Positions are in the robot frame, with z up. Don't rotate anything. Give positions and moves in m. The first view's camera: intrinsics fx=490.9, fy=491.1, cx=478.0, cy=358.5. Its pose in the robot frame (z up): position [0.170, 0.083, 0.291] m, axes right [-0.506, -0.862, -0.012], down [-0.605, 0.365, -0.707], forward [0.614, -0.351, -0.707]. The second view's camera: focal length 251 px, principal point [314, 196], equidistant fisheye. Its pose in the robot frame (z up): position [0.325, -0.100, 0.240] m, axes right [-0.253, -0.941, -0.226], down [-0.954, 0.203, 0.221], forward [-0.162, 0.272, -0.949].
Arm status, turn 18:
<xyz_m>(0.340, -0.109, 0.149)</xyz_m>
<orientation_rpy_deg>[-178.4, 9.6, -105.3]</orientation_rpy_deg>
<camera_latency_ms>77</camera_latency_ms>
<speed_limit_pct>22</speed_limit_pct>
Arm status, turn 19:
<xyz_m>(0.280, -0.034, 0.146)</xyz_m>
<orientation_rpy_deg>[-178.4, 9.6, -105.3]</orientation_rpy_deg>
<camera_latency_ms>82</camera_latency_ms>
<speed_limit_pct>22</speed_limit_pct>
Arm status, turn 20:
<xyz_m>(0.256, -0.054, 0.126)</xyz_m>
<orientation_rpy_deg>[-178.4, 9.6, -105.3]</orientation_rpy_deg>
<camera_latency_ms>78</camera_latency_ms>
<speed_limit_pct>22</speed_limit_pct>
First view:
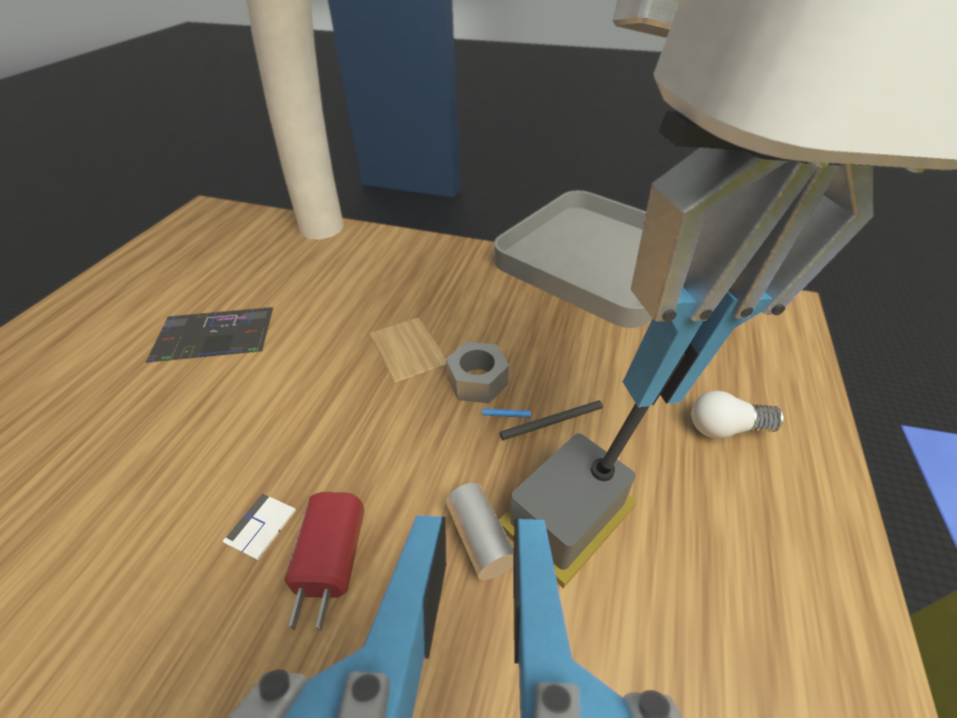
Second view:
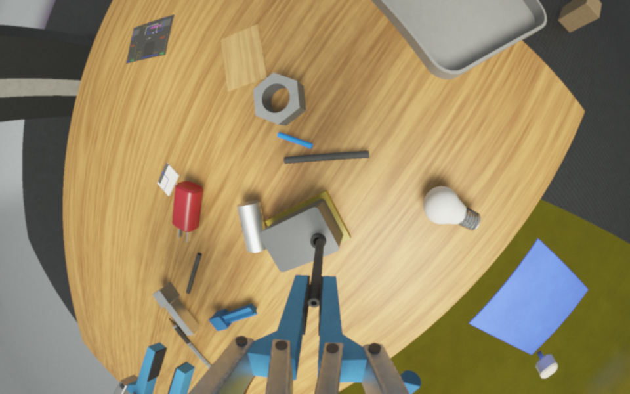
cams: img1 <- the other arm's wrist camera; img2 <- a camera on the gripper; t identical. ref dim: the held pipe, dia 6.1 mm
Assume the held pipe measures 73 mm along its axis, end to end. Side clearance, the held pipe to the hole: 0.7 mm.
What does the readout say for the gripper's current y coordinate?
-0.054 m
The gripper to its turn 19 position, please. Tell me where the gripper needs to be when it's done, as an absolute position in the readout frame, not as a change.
(0.280, -0.034, 0.146)
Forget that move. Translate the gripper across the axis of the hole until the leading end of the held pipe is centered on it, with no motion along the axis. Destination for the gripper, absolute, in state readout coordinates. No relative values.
(0.256, -0.052, 0.126)
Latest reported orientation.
[-178.4, 9.6, -105.3]
